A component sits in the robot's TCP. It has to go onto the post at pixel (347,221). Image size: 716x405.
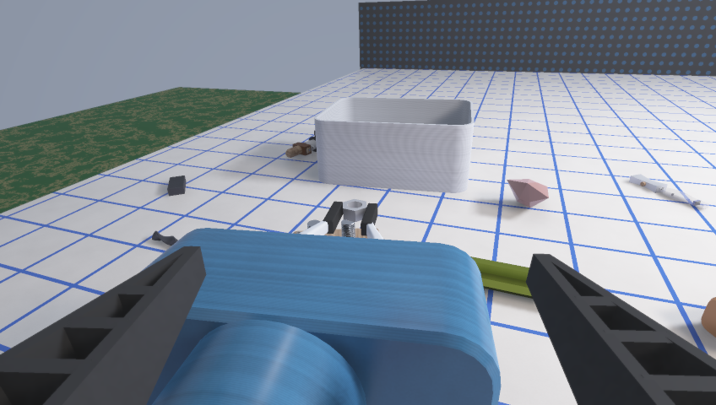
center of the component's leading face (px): [355, 215]
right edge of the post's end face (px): [354, 221]
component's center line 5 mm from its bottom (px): [354, 209]
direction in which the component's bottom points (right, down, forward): [0.03, 0.90, 0.43]
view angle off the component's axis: 62°
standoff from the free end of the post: 8 mm
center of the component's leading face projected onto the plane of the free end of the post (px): [355, 225]
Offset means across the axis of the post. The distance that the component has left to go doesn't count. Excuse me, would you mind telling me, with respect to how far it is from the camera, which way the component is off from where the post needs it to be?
Too near the camera
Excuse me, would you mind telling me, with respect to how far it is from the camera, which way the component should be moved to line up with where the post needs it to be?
Farther from the camera
